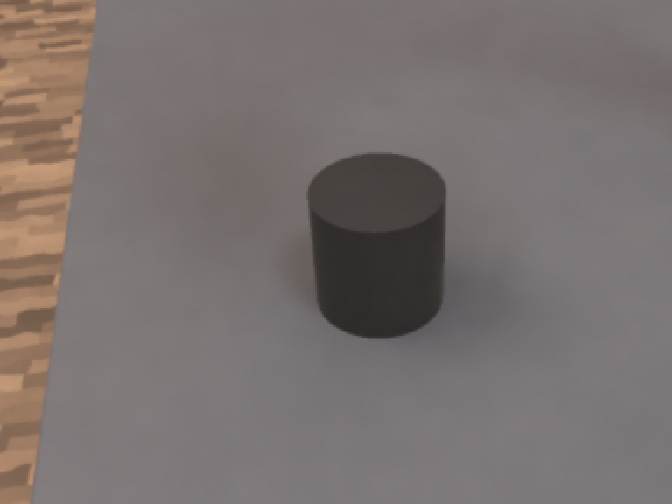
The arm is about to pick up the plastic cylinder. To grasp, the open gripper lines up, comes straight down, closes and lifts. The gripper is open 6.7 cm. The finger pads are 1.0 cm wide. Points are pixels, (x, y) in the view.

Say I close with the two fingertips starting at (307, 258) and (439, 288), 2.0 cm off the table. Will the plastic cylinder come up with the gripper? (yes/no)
yes
